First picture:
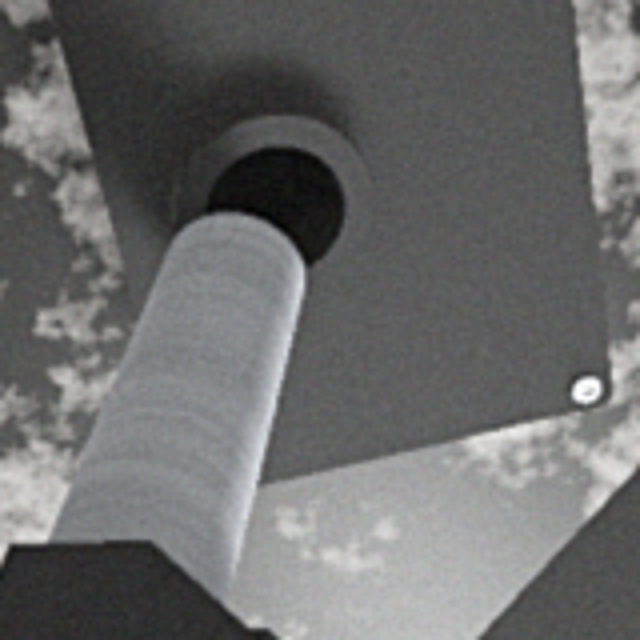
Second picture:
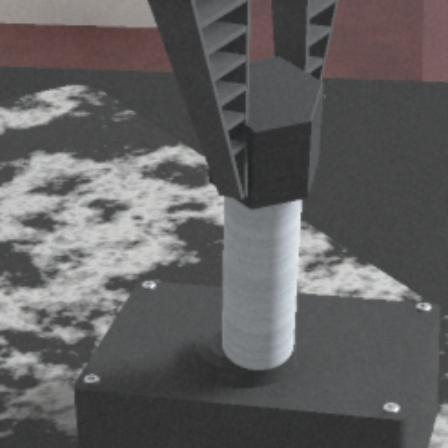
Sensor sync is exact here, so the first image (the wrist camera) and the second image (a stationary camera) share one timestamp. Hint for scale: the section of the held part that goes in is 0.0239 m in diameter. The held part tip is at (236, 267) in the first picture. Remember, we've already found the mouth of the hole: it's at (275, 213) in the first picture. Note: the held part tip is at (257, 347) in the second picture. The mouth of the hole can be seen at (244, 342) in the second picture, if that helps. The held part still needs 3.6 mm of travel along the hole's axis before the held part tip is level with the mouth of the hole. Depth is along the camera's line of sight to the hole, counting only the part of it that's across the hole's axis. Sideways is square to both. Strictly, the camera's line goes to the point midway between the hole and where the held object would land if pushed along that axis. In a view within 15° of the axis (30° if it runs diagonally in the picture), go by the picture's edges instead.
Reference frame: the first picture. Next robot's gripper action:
Swing the held part's back end 20 degrees right and 5 degrees towards the camera, pivoting on its tip. Shift the held part 10 mm right and 5 mm towards the camera. Then slide it straight in.
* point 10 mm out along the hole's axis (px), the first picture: (284, 233)
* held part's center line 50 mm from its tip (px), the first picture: (172, 459)
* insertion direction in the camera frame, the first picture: [0.00, -0.42, 0.91]
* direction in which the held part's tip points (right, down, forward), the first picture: [0.28, -0.58, 0.77]
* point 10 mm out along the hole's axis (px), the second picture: (244, 316)
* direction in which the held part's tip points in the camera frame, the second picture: [0.03, 0.69, 0.72]
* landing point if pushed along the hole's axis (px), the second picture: (257, 356)
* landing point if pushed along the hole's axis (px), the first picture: (233, 259)
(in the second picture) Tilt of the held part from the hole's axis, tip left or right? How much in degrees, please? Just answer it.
left, 2 degrees
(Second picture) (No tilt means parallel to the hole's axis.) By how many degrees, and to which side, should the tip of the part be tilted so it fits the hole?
2° to the right
